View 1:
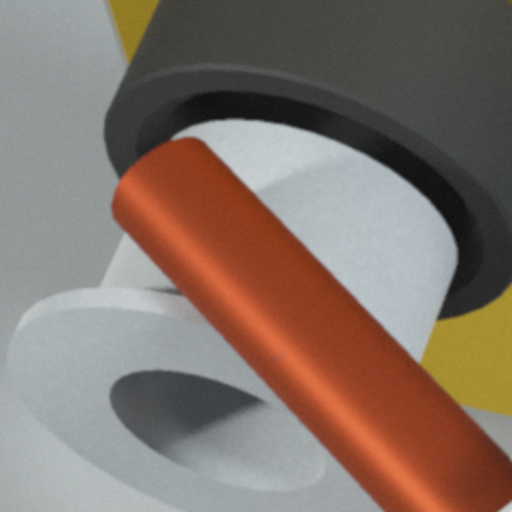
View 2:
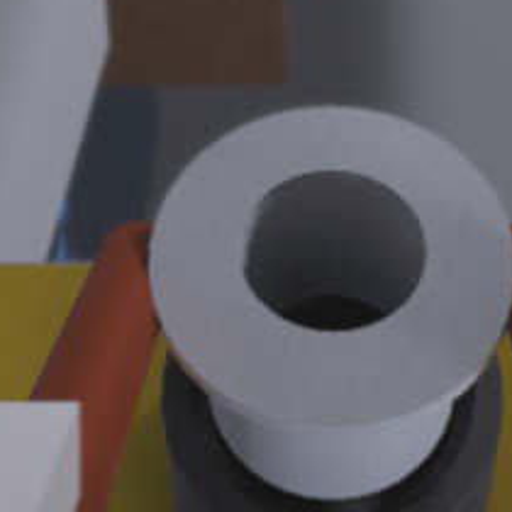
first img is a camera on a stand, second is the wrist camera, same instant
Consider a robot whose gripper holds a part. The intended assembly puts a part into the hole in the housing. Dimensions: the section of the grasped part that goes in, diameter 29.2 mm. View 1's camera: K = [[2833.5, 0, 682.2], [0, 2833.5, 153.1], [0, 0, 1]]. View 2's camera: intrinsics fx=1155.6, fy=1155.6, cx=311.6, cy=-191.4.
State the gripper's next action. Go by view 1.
It's lined up and straight, so slide it straight in.
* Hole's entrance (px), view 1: (309, 203)
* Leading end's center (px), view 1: (307, 215)
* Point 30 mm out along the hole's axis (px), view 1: (195, 479)
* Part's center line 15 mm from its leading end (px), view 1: (251, 350)
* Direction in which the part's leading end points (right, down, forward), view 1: [0.27, -0.80, 0.54]
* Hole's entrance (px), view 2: (332, 374)
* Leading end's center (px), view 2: (330, 370)
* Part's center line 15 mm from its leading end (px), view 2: (331, 294)
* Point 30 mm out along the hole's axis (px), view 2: (335, 214)
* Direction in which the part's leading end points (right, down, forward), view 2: [0.00, 0.84, 0.55]
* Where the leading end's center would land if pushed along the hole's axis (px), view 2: (330, 376)
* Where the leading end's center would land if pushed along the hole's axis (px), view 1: (312, 204)

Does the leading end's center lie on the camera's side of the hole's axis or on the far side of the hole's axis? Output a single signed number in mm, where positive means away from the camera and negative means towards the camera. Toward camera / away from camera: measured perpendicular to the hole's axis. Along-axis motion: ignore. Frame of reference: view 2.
-0.2
